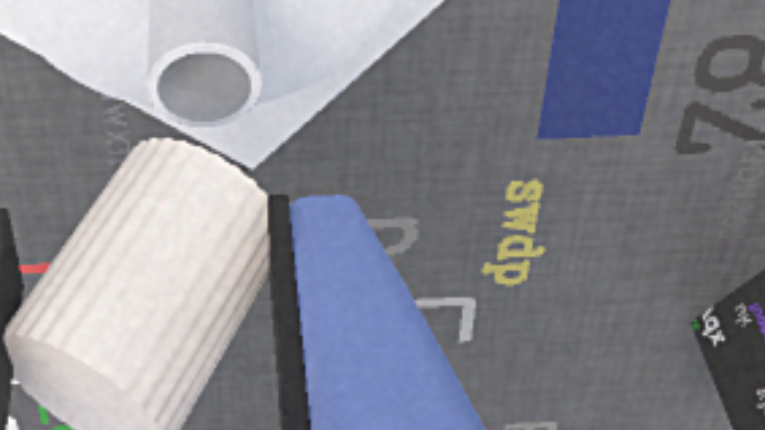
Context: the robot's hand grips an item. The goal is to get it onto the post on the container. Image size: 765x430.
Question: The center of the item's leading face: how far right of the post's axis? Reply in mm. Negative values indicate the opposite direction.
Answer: 0.0

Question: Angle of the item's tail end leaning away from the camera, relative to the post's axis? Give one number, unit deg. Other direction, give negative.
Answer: 10

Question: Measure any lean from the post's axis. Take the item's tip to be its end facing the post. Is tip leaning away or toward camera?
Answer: toward

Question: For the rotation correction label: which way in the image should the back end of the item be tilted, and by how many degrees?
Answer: Right, 31°

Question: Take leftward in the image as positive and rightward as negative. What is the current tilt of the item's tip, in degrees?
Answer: -31°

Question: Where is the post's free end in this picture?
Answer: [204, 87]

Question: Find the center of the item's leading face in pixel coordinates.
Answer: [207, 199]

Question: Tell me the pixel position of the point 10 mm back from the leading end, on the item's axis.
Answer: [142, 300]

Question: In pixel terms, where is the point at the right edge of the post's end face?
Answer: [261, 86]

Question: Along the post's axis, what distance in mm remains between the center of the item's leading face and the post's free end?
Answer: 12.9 mm

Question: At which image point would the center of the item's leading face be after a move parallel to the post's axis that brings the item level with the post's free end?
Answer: [204, 90]

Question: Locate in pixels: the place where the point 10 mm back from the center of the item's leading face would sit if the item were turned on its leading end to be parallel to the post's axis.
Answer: [209, 301]
